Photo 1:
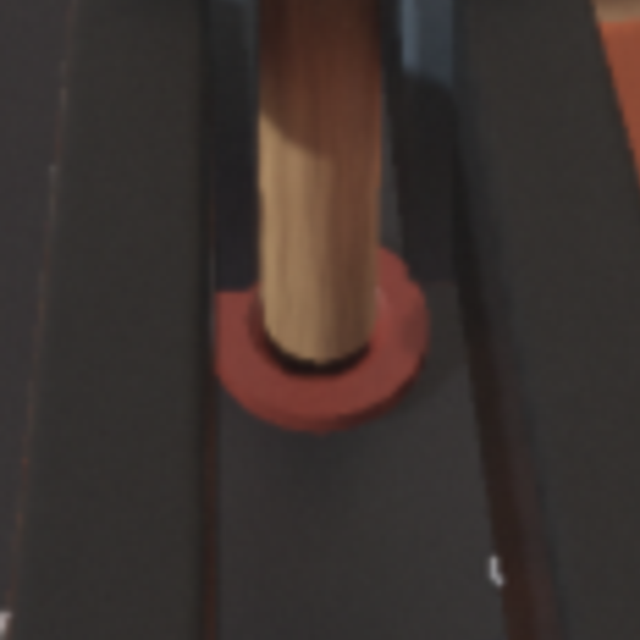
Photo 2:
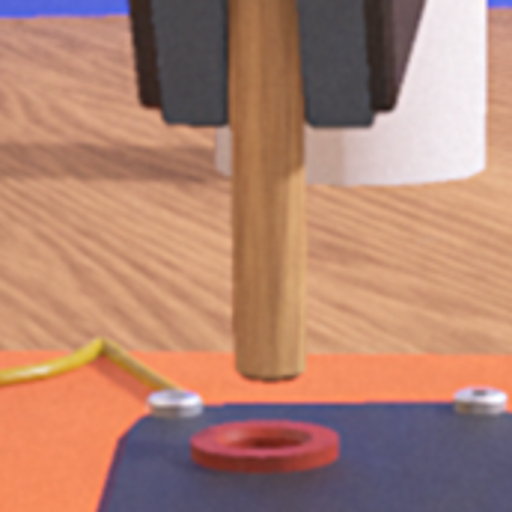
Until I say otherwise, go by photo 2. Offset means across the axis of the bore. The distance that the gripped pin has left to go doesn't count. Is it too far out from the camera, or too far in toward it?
Too far out from the camera, 4 mm.

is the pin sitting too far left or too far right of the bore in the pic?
too far right
